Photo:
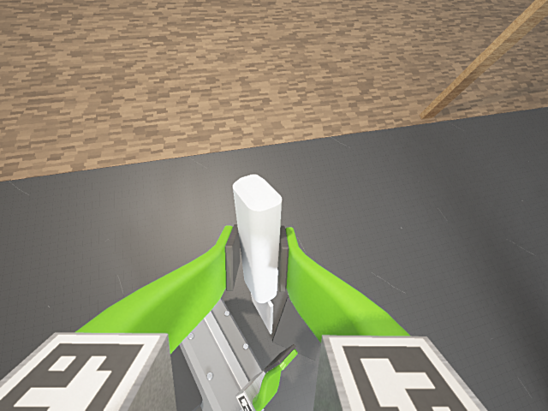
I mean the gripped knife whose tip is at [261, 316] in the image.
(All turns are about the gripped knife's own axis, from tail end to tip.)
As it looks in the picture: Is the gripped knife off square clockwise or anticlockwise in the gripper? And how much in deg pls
anticlockwise, 31 degrees
